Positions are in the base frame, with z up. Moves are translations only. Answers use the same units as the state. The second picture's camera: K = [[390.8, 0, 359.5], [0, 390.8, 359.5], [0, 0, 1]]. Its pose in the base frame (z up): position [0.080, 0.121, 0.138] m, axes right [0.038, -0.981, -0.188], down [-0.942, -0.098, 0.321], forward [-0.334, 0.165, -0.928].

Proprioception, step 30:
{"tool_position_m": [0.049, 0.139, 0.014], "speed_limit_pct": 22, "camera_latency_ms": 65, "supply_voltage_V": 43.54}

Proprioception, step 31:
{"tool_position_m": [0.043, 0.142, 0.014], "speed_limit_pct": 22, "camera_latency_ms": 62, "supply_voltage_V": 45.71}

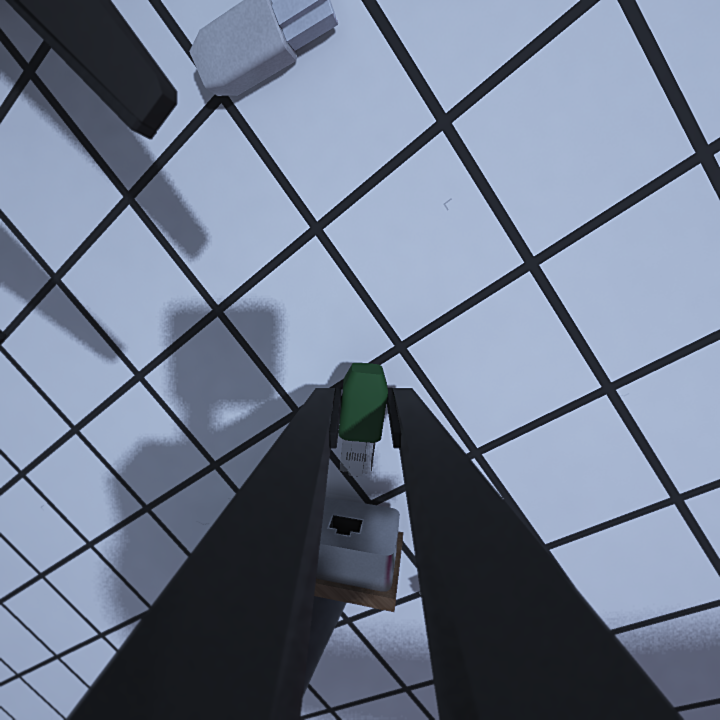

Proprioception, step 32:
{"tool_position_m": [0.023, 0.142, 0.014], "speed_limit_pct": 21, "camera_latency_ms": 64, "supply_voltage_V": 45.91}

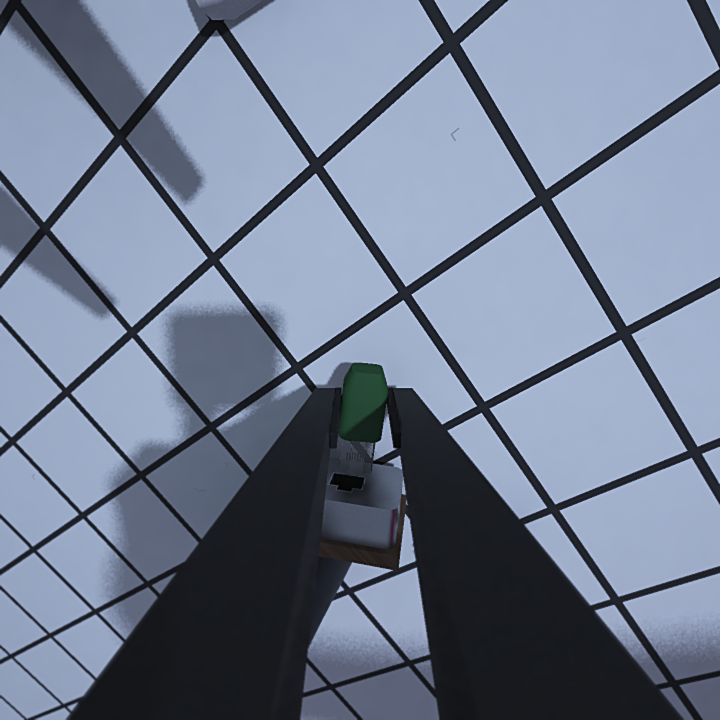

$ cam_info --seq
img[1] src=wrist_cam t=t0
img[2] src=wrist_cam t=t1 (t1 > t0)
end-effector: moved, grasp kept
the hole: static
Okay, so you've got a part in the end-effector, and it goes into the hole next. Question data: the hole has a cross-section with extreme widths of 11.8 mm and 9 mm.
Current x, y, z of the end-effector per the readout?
[0.023, 0.142, 0.014]
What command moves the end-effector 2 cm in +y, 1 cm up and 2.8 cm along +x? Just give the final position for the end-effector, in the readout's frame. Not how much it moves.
[0.051, 0.162, 0.024]
